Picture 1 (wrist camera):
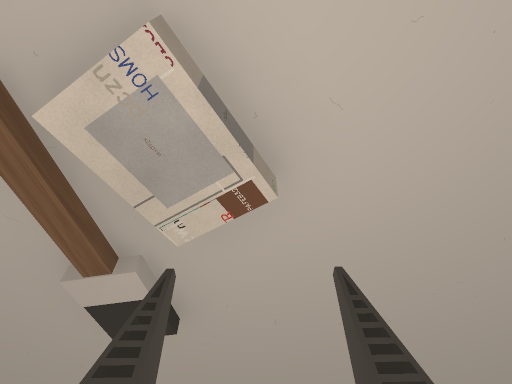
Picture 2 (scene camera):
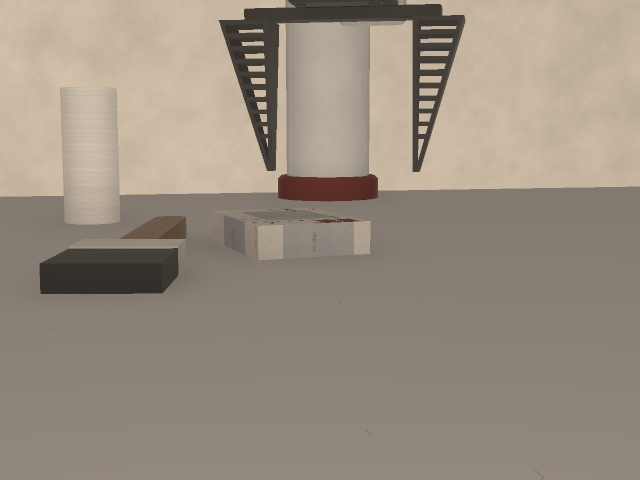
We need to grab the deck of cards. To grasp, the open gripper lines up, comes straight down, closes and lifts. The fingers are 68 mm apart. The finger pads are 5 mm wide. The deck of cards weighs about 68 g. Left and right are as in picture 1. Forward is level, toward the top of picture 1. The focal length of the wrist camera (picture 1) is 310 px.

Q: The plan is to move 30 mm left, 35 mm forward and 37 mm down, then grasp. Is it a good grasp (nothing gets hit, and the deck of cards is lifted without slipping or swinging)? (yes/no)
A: no

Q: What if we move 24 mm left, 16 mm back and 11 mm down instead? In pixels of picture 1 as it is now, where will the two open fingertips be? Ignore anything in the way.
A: (134, 274) and (273, 273)

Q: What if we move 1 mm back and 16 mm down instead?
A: (182, 246) and (325, 244)
